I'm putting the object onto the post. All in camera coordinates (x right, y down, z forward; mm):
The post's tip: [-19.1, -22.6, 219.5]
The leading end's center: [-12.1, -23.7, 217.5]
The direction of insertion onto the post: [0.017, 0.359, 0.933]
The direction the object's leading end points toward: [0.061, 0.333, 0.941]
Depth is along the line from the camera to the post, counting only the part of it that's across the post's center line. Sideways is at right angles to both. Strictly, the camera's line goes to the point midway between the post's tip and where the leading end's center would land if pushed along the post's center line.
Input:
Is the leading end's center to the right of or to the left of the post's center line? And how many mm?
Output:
right, 7.0 mm
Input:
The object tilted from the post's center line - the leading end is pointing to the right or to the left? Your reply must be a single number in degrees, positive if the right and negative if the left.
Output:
+3
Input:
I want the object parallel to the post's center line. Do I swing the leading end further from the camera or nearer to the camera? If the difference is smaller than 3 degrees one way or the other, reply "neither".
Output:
neither
